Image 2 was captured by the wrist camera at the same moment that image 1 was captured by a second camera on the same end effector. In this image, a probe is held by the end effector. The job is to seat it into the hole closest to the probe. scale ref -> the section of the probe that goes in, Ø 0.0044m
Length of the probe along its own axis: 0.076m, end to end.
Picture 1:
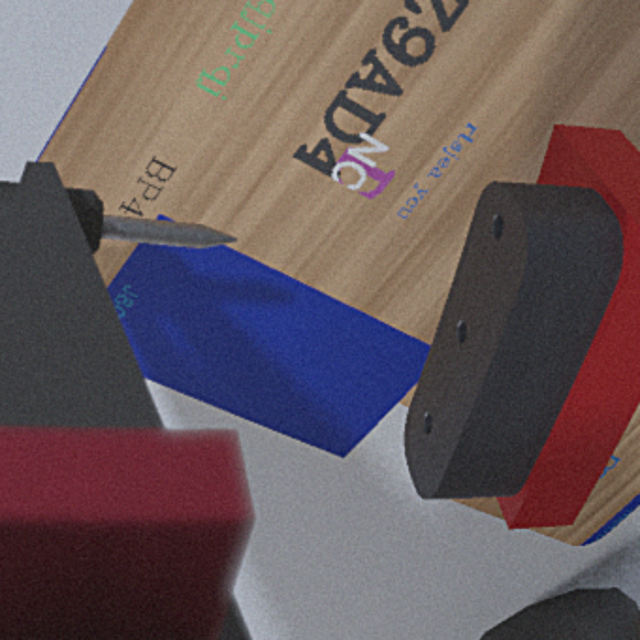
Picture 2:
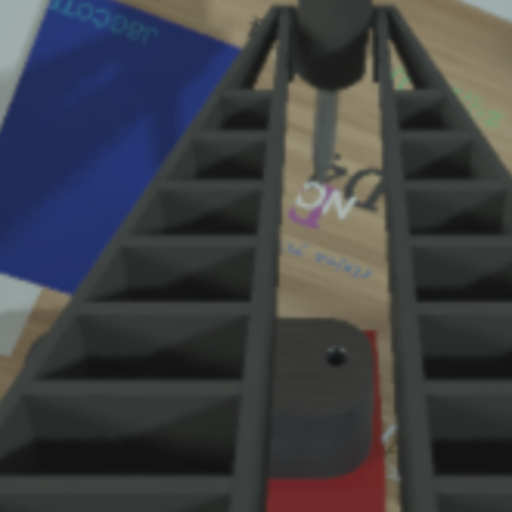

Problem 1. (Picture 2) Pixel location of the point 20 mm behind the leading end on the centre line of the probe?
x=327, y=101

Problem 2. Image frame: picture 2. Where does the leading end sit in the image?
x=320, y=185

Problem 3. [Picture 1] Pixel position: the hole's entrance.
x=497, y=226

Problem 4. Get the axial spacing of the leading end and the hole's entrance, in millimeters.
53.7 mm

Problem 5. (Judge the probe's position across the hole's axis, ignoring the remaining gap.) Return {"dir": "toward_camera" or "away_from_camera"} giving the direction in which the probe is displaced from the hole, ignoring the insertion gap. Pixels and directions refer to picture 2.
{"dir": "toward_camera"}

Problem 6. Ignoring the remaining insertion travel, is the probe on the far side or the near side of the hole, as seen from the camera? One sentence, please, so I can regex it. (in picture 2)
It is on the near side.

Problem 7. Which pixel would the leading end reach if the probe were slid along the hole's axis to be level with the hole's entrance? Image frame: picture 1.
x=499, y=250

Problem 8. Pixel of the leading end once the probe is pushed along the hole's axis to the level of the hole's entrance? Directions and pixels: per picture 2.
x=322, y=370

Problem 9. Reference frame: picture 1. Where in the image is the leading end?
x=237, y=239

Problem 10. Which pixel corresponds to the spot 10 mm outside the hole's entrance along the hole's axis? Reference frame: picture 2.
x=336, y=325

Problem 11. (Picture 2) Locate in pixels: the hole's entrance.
x=336, y=356

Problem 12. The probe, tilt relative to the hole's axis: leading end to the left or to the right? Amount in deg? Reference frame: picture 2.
Left, 4°

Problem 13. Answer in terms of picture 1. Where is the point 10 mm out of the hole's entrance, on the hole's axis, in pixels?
x=452, y=224

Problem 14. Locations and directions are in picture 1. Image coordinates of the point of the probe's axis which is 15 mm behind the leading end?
x=157, y=231

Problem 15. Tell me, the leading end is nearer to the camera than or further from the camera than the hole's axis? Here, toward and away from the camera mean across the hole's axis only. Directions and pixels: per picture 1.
Nearer

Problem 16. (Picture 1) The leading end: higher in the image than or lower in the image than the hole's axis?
Lower

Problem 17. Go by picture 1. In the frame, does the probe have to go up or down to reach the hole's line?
It has to go up in the frame.
